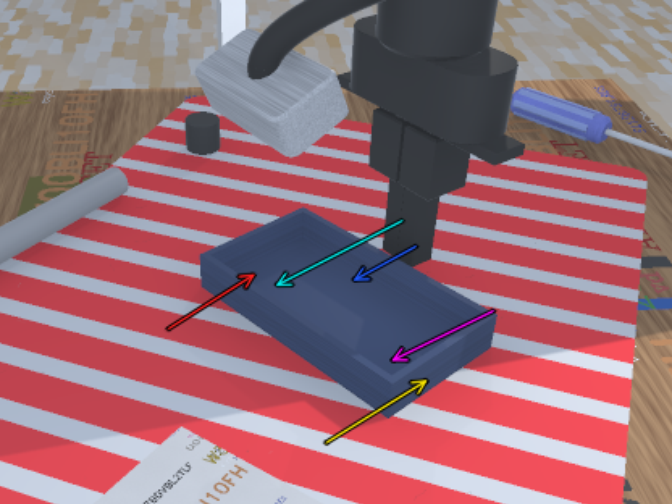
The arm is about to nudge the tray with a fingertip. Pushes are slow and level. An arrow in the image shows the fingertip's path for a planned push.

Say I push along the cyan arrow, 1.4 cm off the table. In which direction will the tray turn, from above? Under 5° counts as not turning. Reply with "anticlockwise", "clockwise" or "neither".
anticlockwise
